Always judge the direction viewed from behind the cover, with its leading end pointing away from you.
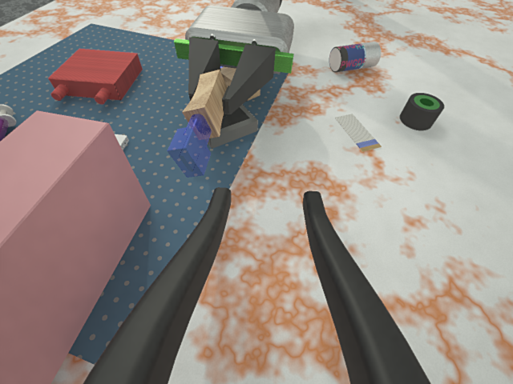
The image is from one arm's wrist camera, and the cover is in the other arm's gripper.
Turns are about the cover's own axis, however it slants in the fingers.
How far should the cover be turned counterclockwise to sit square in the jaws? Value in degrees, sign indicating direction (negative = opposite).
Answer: 19

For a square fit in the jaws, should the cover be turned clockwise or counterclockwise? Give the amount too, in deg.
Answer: Counterclockwise, 19°
